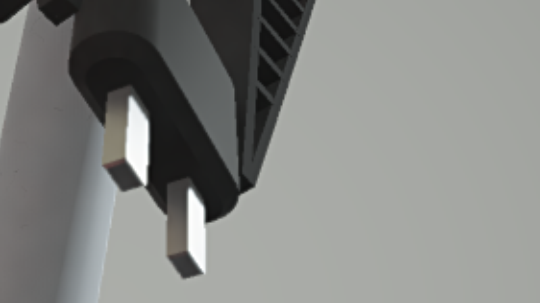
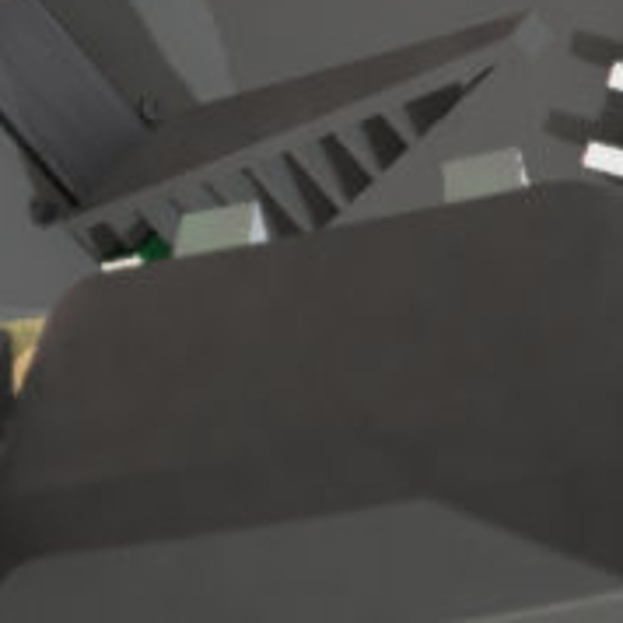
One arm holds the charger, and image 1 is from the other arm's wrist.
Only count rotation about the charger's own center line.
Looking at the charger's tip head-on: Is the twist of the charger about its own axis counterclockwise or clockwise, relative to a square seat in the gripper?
clockwise
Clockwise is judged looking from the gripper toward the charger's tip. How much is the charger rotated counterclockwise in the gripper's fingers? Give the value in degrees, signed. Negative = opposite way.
13.3
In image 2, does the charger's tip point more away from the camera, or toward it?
away
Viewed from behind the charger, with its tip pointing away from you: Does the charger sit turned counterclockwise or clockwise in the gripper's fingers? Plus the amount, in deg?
counterclockwise, 13.3°
